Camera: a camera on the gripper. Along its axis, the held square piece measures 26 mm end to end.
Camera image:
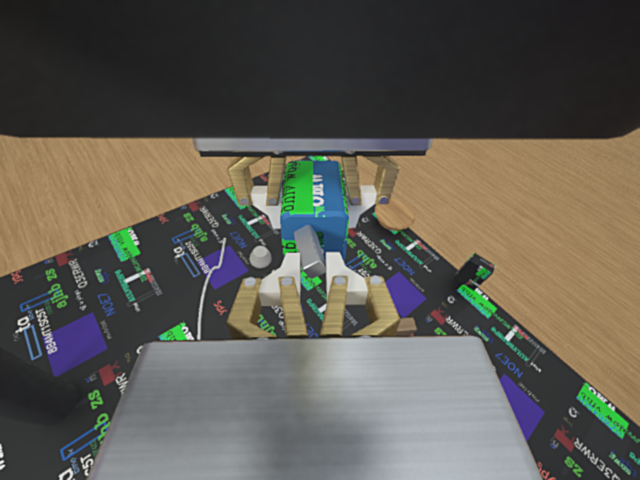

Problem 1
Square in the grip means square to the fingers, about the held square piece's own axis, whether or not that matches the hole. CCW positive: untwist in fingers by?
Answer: -27°

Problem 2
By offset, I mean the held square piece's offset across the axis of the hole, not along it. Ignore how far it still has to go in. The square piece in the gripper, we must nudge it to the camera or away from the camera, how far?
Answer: Away from the camera, 5 mm.

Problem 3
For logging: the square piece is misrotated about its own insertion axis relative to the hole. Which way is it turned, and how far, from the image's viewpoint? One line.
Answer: counterclockwise 27 degrees

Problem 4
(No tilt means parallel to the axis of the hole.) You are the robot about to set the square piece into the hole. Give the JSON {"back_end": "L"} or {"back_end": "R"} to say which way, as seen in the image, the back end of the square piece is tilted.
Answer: {"back_end": "R"}

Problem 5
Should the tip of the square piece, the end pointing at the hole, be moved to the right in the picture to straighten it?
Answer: Yes

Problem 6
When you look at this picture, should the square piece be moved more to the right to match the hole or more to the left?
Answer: right

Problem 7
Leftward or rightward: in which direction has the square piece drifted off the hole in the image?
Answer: Leftward

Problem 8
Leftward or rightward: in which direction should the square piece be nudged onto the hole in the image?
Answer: Rightward
